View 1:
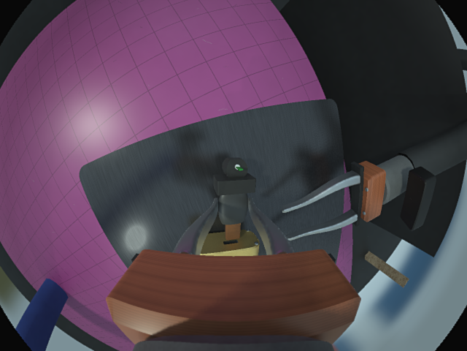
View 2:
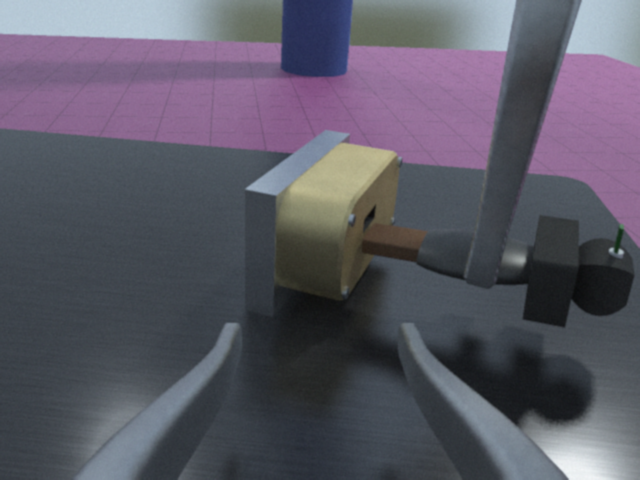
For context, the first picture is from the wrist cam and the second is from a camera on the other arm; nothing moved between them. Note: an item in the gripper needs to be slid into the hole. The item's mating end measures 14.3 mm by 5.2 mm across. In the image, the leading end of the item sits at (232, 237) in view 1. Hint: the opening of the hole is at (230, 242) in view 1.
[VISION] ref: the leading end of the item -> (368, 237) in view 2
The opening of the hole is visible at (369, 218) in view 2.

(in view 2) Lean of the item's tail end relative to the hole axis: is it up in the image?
Yes
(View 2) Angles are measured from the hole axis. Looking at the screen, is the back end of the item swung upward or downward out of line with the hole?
upward
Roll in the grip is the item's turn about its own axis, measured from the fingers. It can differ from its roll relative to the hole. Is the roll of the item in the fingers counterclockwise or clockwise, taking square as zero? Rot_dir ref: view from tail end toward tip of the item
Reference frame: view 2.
Counterclockwise
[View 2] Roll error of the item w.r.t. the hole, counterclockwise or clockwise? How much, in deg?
Counterclockwise, 2°
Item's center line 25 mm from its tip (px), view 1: (233, 216)
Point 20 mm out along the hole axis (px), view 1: (230, 225)
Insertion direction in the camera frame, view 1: [-0.01, 0.97, 0.22]
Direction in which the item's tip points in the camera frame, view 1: [-0.02, 0.96, 0.27]
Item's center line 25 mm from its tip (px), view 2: (442, 249)
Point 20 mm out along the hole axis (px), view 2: (428, 230)
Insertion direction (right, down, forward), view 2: [-0.93, -0.21, 0.29]
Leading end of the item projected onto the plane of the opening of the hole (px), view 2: (365, 236)
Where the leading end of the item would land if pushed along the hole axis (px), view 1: (232, 238)
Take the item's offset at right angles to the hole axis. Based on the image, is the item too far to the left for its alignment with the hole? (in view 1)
No
